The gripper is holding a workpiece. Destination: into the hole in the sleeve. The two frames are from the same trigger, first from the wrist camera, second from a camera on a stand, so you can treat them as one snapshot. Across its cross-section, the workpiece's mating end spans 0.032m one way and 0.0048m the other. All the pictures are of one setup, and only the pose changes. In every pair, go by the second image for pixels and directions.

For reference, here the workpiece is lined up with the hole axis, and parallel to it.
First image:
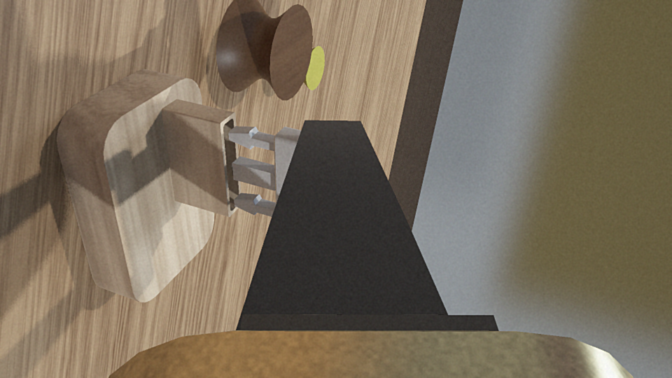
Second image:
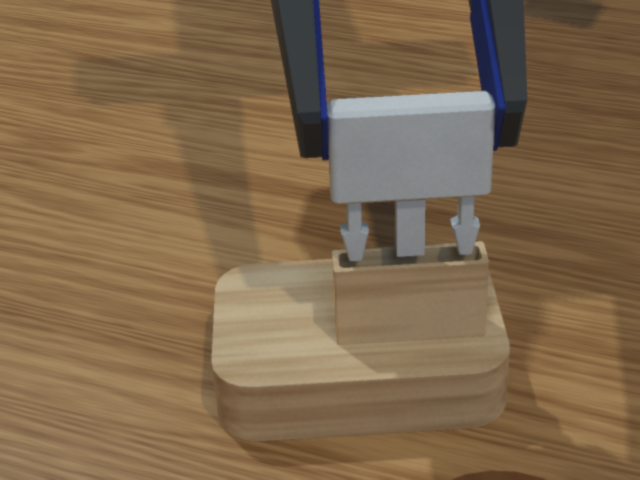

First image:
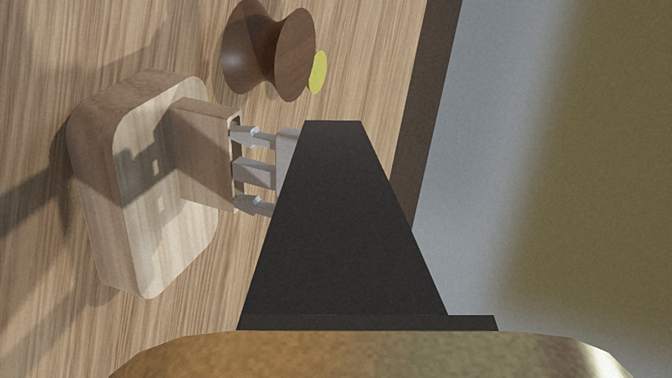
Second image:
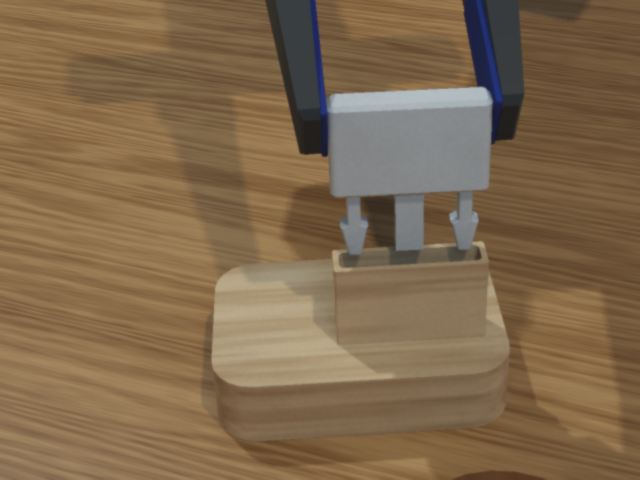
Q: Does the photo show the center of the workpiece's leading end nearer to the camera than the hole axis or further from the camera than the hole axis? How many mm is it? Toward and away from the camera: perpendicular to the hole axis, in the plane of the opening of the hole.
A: further, 2.9 mm

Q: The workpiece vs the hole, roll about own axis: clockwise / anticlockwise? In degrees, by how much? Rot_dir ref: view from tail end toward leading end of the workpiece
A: clockwise, 1°
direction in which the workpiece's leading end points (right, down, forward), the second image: [0.04, 0.82, 0.57]

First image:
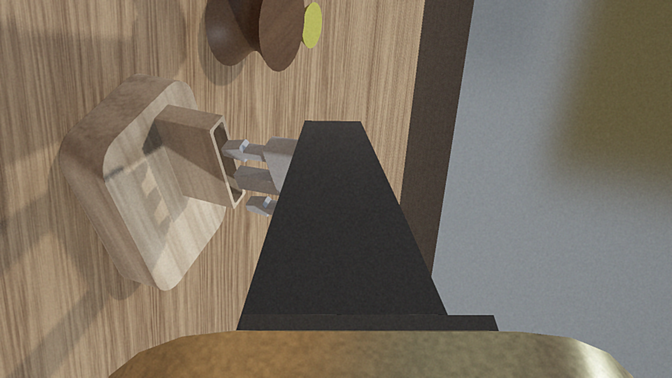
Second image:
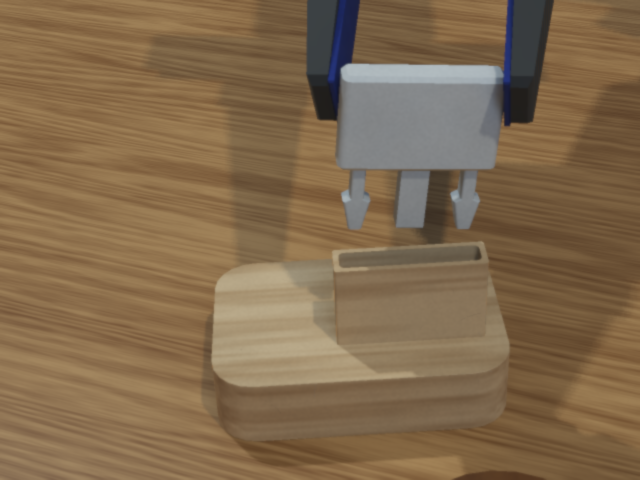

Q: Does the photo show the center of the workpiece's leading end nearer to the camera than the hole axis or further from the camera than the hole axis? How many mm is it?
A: further, 4.4 mm

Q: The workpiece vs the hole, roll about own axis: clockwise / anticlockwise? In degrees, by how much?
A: anticlockwise, 2°
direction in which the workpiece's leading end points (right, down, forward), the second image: [-0.06, 0.83, 0.56]

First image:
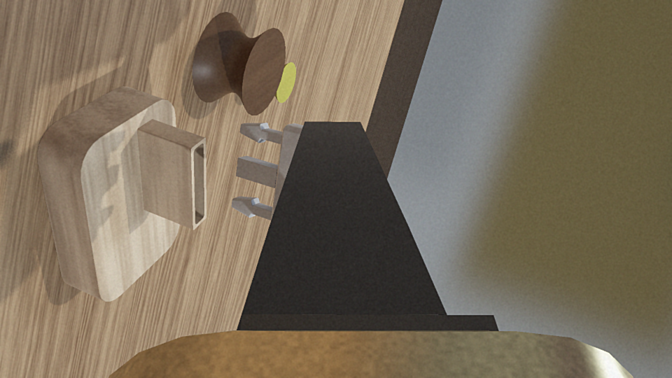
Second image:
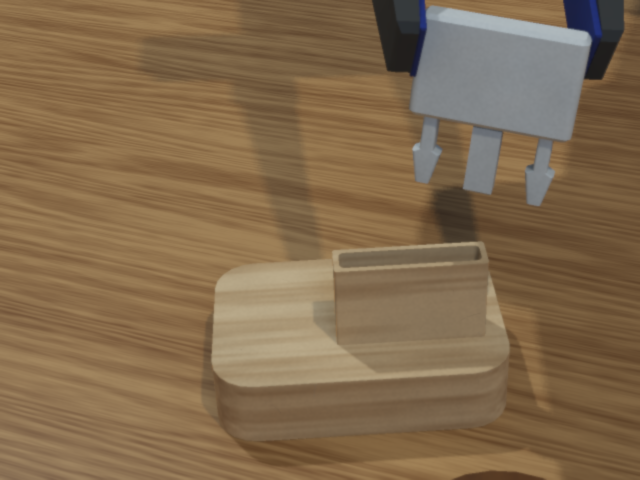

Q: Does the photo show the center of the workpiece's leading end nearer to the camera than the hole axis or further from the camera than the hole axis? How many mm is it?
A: further, 3.2 mm

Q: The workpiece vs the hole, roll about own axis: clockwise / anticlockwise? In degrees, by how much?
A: clockwise, 19°
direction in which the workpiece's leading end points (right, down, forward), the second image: [-0.09, 0.87, 0.48]

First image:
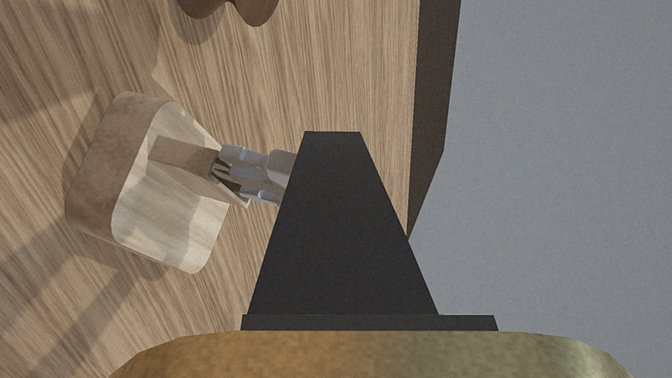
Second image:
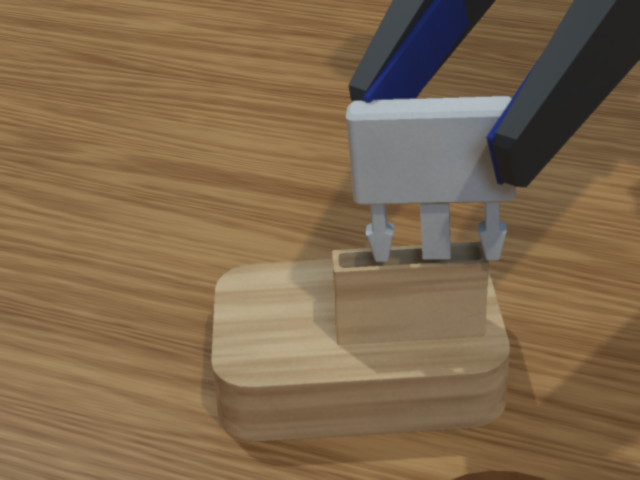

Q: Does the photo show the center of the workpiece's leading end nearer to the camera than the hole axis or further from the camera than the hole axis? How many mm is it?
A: nearer, 1.3 mm

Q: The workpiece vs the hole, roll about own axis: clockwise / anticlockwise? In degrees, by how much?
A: clockwise, 9°
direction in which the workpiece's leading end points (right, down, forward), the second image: [0.09, 0.81, 0.57]

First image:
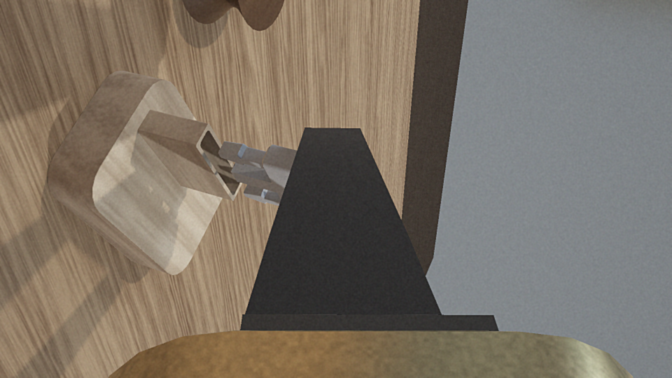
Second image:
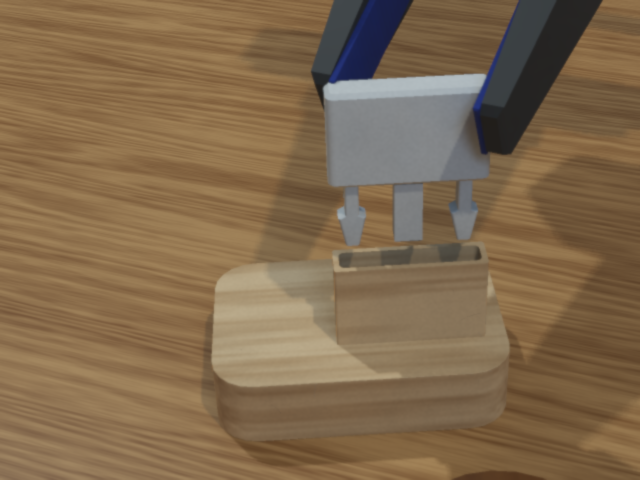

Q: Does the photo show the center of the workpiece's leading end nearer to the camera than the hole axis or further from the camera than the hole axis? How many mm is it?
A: further, 0.3 mm

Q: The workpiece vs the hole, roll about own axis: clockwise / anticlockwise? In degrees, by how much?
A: 0°
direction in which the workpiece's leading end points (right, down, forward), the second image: [0.03, 0.82, 0.57]
